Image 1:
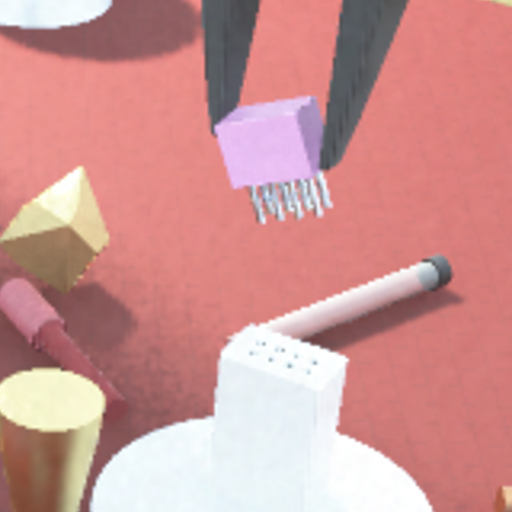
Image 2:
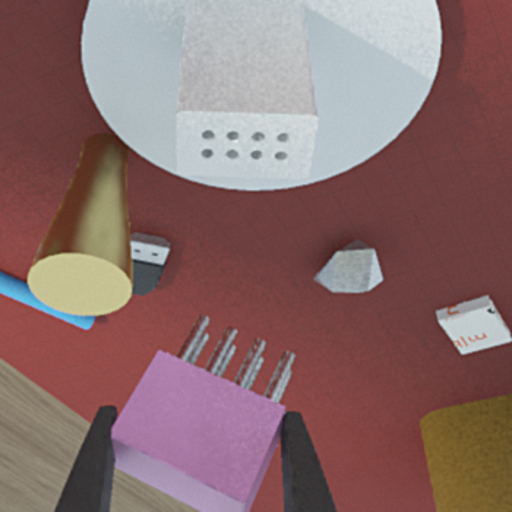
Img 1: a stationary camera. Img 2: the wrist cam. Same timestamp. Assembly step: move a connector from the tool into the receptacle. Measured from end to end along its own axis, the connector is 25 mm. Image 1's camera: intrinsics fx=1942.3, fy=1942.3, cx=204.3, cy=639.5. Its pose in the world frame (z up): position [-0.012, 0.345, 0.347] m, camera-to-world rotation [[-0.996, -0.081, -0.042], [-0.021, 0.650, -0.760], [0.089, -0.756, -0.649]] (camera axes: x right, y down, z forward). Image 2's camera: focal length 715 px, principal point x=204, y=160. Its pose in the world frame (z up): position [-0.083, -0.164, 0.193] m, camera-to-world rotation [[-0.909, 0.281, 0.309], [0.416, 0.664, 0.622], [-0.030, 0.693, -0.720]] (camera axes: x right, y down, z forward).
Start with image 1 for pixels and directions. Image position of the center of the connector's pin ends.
x=294, y=213
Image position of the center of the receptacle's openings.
x=284, y=356
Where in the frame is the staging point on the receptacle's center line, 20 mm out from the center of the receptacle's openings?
x=293, y=287
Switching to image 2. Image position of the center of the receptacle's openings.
x=245, y=146
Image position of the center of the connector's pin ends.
x=245, y=344
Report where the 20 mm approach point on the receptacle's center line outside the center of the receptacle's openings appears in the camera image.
x=246, y=220
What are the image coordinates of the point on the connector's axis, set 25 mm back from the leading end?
x=175, y=481
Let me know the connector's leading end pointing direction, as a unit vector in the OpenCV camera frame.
[0.44, -0.63, 0.64]
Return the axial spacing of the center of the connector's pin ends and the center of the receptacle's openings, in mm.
42.4 mm
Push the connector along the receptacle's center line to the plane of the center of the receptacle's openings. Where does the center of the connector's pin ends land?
x=243, y=166
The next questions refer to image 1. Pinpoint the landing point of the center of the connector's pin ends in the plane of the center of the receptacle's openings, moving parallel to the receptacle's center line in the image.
x=274, y=367
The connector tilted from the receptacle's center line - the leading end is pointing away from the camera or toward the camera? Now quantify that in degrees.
toward, 8°
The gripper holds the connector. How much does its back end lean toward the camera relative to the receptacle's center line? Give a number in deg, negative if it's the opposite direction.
-8
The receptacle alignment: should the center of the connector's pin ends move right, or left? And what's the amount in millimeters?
right, 2.2 mm
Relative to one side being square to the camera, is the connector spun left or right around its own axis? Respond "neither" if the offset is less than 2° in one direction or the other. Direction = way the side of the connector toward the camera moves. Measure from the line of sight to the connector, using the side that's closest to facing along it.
left
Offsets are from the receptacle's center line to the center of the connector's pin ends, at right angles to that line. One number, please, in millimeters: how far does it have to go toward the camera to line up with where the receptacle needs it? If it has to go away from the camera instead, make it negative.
-5.4 mm
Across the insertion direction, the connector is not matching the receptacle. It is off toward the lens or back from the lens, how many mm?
Toward the lens, 5.4 mm.
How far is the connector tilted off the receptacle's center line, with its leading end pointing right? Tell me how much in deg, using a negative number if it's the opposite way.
23
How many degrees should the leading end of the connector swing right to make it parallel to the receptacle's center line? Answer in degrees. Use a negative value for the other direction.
-23
